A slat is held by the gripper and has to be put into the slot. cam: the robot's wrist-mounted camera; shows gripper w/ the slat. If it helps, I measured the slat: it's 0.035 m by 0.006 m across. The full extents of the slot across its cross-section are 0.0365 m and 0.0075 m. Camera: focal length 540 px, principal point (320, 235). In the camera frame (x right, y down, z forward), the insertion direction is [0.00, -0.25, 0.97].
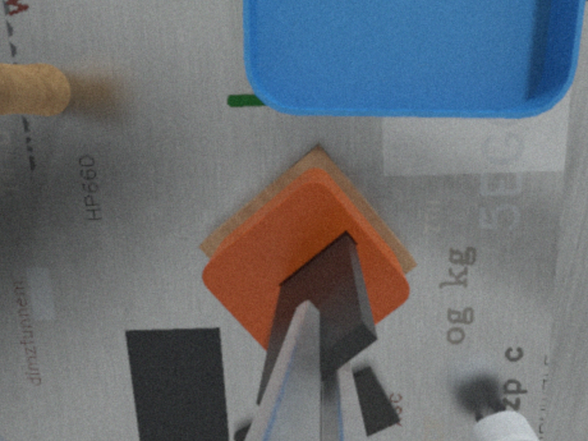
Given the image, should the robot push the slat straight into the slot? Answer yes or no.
Yes. It's lined up and straight, so slide it straight in.

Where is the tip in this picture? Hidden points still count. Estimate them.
(317, 266)

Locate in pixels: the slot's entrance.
(317, 265)

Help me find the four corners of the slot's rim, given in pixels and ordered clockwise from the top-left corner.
(277, 285), (346, 230), (357, 244), (289, 298)

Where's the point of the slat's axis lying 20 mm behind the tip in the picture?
(317, 283)

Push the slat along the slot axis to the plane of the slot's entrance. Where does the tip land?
(317, 265)

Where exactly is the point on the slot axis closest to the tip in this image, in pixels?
(317, 266)

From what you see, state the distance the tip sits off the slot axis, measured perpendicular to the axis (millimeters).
0.4
